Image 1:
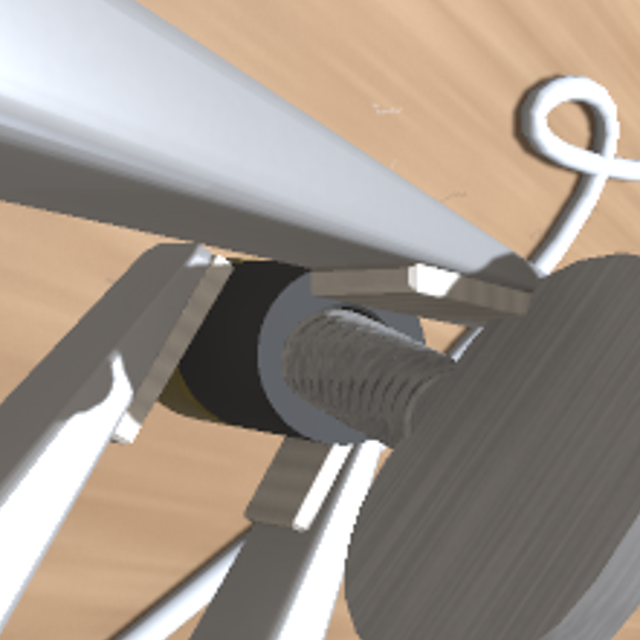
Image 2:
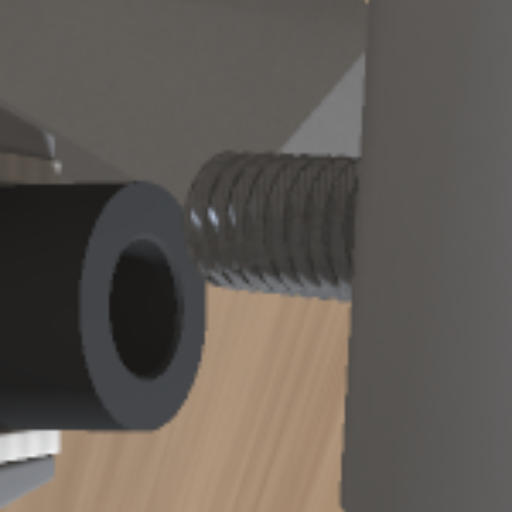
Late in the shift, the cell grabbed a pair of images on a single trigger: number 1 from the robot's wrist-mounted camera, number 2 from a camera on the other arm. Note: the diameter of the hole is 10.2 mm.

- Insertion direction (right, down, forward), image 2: [-0.95, 0.00, 0.31]
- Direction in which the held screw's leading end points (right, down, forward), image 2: [-0.87, -0.08, 0.48]
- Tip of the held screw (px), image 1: (329, 356)
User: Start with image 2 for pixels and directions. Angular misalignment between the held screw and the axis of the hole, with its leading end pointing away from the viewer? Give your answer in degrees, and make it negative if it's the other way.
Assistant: 11
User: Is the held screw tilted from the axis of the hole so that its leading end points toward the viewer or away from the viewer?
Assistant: Away
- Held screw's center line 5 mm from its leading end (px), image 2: (281, 224)
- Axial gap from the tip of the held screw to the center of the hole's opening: 0.0078 m
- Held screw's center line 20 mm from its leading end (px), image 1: (453, 419)
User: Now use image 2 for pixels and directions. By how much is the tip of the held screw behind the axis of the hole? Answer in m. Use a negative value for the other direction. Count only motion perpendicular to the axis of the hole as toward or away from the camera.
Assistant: -0.0028
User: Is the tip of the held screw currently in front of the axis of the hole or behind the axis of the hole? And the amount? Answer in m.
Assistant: 0.0028 m in front
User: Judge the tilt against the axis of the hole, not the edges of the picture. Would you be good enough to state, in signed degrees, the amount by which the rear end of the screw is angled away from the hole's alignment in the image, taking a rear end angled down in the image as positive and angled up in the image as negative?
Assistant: +4°
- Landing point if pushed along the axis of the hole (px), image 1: (282, 350)
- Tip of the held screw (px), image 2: (224, 220)
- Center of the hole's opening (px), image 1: (347, 356)
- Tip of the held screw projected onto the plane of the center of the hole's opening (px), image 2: (127, 222)
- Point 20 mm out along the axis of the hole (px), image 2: (400, 306)
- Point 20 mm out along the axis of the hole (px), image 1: (471, 372)
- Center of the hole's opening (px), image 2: (148, 307)
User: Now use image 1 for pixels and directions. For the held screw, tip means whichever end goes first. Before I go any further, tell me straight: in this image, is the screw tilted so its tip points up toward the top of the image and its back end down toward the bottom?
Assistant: Yes
